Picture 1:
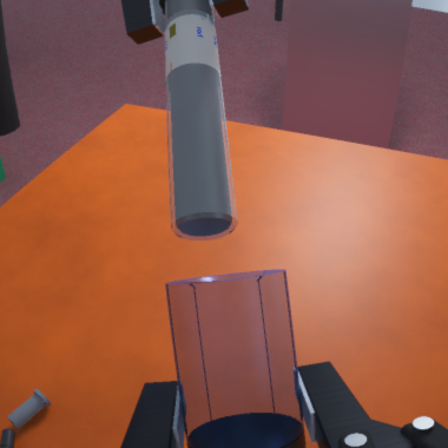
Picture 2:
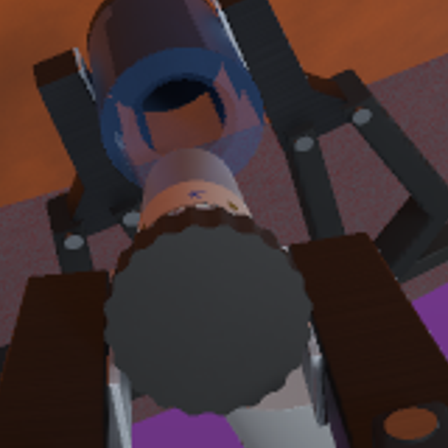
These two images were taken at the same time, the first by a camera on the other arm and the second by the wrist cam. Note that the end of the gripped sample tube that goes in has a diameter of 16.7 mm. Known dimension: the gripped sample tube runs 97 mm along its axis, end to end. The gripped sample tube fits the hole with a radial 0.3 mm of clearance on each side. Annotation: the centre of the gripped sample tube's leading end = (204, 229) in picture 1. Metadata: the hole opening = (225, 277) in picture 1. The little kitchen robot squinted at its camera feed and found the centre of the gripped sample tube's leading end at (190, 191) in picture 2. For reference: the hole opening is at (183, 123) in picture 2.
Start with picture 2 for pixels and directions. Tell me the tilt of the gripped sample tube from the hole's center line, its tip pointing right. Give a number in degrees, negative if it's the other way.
+1

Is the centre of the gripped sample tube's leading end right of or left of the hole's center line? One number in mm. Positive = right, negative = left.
-3.0

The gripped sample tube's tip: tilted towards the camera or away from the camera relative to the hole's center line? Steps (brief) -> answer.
If it were straight, the gripped sample tube would be seen about 28° from end-on
It's seen about 8° from end-on
Its rear end leans 28 - 8 = 20° towards the camera, so its tip points away from the camera
Answer: Away

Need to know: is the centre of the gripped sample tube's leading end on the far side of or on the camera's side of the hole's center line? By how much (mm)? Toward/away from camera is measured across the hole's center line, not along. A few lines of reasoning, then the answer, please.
Picture 2: tip at (190, 191), hole at (183, 123)
Picture 1: tip at (204, 229), hole at (225, 277)
Let g be the gap along the axis, d the offset away from picture 2's camera, and s the offset to the right in picture 2
s ≈ -3.0 mm
In picture 2 it looks 12.5 mm out along the axis: 0.41 g + 0.91 d + 0.02 s = 12.5
In picture 1 it looks 12.3 mm out along the axis: 1.0 g - 0.06 d - 0.01 s = 12.3
Solving: g = 12.8 mm, d = 8.1 mm
Answer: Far side, 8.1 mm

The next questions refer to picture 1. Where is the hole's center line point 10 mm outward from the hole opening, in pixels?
(221, 239)

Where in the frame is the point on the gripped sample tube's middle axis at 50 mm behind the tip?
(193, 76)

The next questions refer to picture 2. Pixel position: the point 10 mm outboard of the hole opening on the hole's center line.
(190, 143)

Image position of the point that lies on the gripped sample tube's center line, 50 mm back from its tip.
(196, 240)

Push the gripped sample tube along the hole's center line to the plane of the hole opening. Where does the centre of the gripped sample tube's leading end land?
(180, 163)

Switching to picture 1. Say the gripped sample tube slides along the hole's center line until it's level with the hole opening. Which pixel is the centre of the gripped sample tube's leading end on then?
(210, 280)

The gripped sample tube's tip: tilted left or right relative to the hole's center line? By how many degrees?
Left, 1 degree

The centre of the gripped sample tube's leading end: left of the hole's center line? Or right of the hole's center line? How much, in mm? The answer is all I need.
Left, 3.9 mm

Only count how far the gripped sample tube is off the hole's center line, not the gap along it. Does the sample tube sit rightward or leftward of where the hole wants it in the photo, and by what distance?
Leftward, 3.9 mm
